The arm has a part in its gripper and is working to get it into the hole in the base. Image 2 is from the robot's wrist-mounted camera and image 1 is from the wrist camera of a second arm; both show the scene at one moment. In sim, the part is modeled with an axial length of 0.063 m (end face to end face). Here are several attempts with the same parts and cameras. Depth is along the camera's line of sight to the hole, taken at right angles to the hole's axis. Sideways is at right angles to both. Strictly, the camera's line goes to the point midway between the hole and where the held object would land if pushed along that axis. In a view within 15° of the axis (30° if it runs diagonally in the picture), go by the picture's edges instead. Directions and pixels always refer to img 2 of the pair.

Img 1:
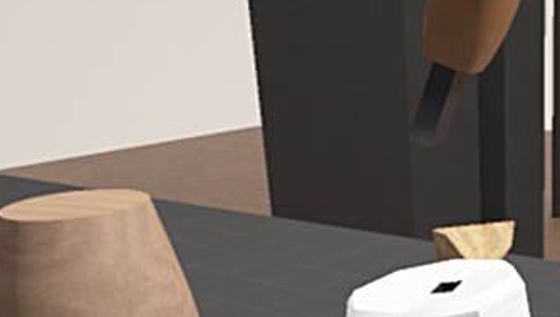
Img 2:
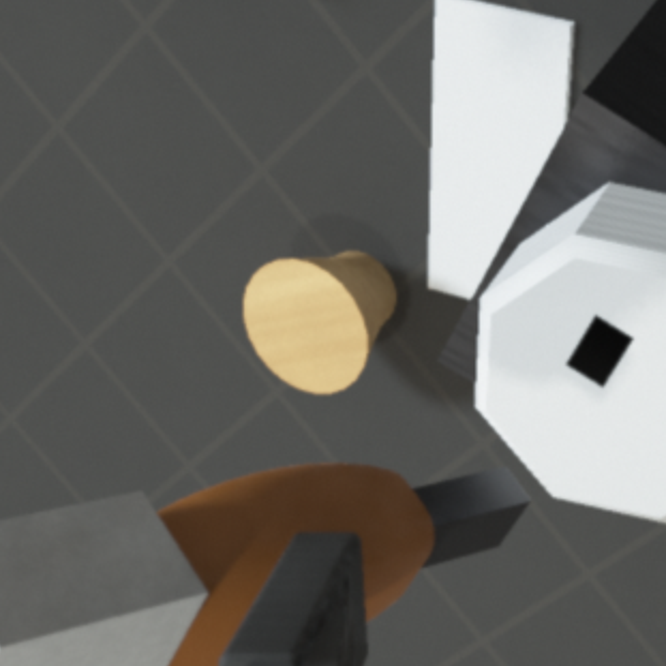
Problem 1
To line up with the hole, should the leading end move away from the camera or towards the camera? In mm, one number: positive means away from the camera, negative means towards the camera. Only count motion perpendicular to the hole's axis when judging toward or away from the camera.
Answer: -4
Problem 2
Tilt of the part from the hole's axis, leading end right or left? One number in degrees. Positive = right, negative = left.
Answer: 31.6
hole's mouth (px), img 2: (599, 351)
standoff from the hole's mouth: 29 mm

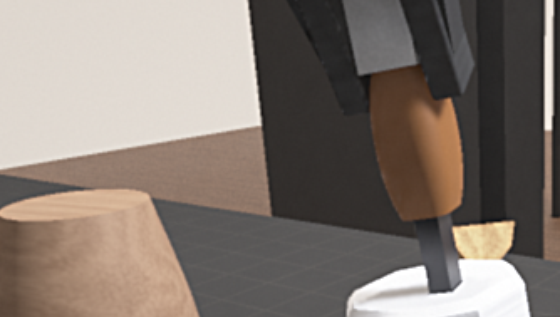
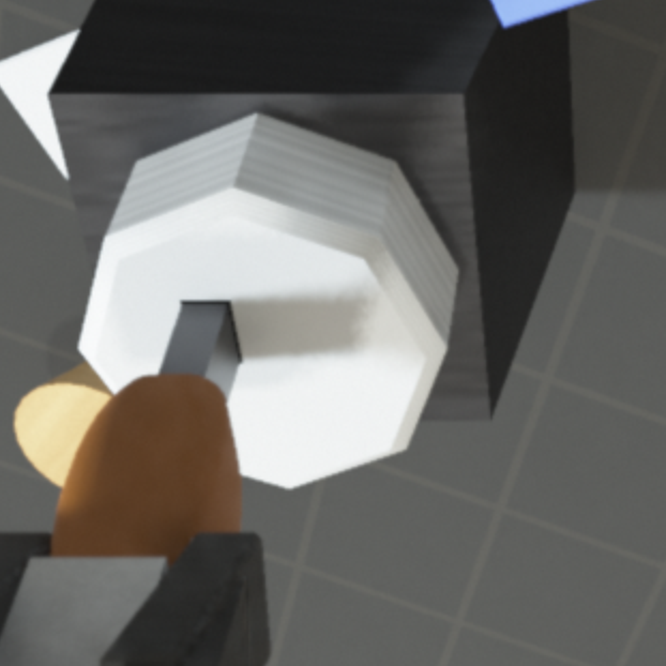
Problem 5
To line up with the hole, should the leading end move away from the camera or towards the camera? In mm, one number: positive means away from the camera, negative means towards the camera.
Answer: 0
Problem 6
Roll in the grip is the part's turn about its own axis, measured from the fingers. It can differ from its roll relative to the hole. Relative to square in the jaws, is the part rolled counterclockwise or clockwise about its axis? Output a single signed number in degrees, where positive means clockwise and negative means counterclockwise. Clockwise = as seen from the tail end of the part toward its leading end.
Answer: 0.0
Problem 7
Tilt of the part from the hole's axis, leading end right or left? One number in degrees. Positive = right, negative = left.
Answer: 0.0
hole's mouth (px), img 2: (211, 331)
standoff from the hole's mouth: 0 mm

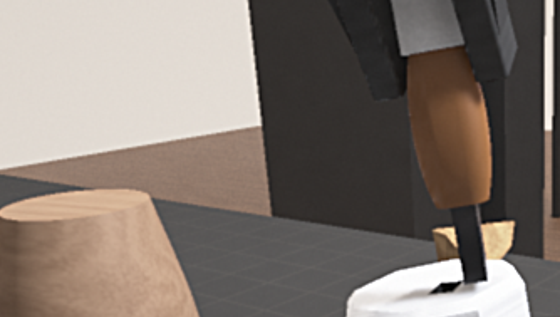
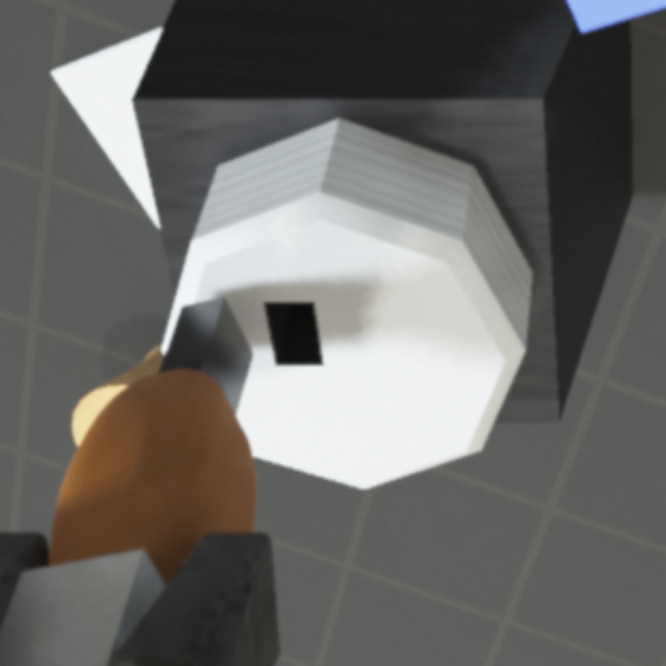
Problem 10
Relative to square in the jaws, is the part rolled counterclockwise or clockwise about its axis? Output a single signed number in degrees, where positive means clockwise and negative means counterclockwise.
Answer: -14.0
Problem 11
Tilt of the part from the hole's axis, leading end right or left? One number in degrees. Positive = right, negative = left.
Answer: 0.1
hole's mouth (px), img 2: (294, 334)
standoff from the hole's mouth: 2 mm
